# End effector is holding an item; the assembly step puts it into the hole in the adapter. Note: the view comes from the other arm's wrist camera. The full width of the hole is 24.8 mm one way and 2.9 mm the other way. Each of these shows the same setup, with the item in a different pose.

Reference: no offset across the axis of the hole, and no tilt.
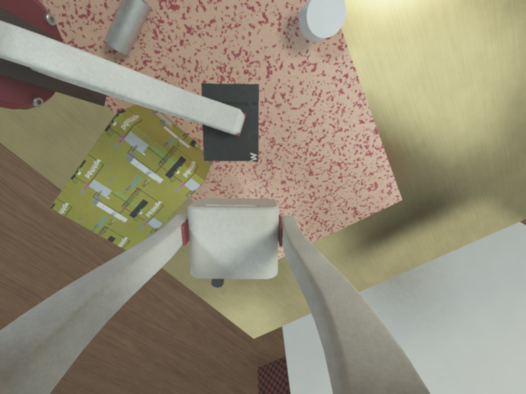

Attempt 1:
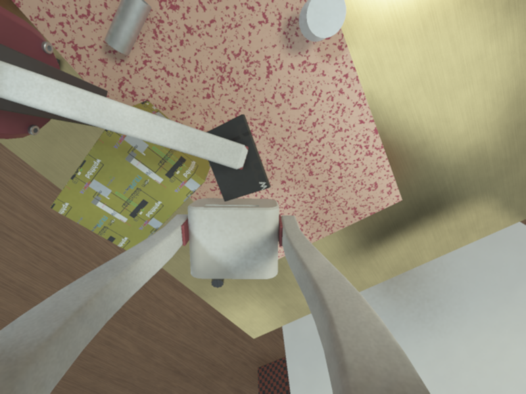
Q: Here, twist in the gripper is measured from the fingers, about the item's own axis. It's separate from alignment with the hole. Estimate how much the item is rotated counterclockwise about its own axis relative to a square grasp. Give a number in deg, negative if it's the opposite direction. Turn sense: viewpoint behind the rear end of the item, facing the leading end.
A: -26

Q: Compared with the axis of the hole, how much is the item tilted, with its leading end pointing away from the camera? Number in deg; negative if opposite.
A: -4

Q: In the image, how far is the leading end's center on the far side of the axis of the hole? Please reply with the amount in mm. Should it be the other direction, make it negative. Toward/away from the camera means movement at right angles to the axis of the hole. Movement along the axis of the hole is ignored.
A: -2.7

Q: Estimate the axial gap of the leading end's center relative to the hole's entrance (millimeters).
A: 5.4 mm

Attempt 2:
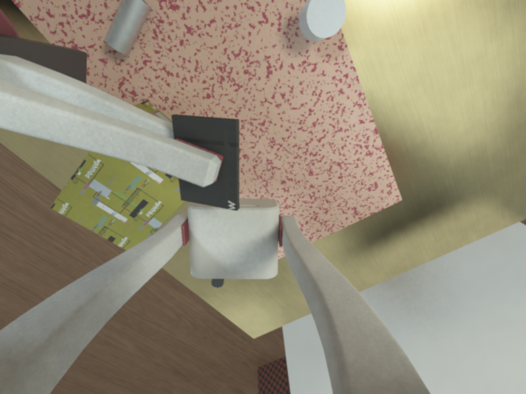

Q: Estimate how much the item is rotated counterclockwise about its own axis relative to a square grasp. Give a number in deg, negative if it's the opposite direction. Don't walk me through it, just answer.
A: -12

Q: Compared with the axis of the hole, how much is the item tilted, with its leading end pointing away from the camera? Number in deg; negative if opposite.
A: +14

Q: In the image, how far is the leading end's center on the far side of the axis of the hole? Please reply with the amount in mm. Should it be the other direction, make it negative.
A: -16.6

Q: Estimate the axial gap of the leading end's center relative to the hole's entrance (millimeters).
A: 4.1 mm

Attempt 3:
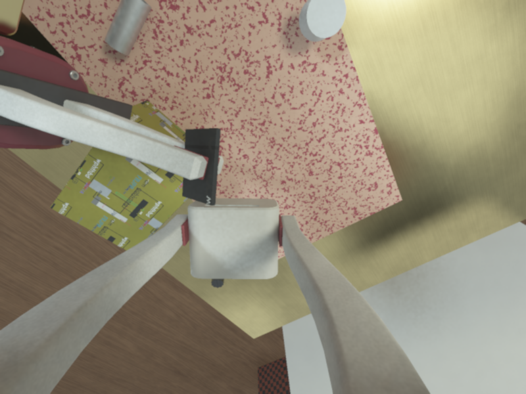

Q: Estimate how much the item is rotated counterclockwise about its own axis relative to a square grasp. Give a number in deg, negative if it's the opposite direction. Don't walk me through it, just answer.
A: -29

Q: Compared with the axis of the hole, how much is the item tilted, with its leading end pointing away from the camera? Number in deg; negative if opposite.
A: -1

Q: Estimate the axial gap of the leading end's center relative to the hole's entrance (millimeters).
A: 2.1 mm

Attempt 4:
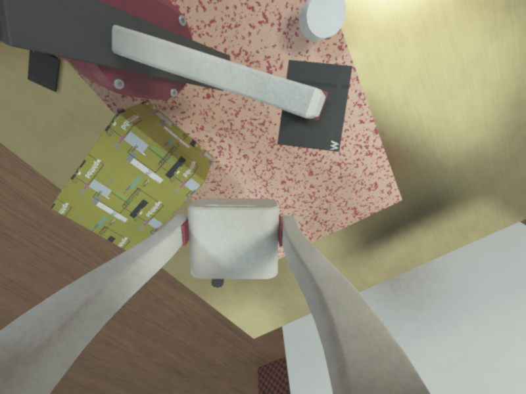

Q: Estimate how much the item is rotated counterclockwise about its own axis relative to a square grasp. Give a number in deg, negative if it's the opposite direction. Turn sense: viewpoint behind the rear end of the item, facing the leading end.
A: +25

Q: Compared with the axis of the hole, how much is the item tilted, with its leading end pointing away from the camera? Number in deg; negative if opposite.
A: -6

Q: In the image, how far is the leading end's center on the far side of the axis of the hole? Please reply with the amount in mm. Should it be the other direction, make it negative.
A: -11.2

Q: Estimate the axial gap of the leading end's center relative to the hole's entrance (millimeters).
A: 25.9 mm

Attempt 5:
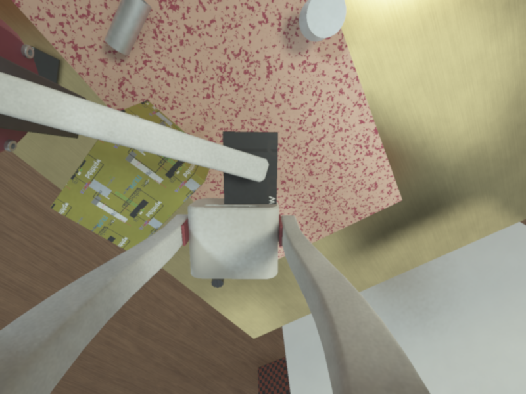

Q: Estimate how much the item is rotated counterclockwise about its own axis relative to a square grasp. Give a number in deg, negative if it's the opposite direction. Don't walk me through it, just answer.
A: -11

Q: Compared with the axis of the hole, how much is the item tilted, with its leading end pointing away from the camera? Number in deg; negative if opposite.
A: 0

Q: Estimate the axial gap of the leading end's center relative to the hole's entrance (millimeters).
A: 0.9 mm
